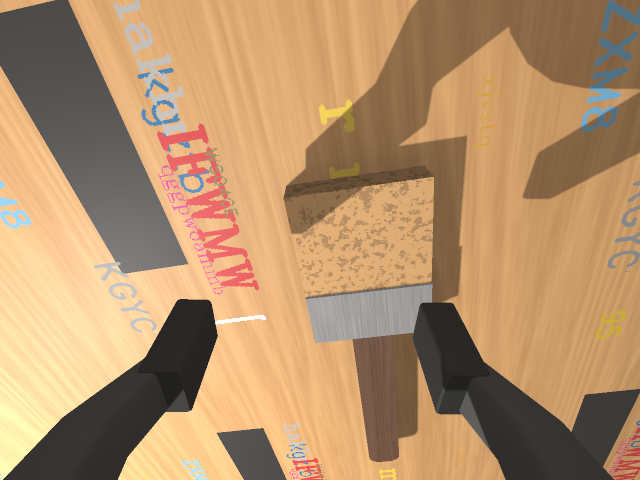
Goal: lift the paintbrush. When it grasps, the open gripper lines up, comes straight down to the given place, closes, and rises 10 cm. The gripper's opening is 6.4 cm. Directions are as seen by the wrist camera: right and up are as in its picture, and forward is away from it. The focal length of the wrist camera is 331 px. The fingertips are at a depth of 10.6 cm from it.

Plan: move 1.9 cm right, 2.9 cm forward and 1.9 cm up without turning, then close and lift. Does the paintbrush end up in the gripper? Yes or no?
Yes
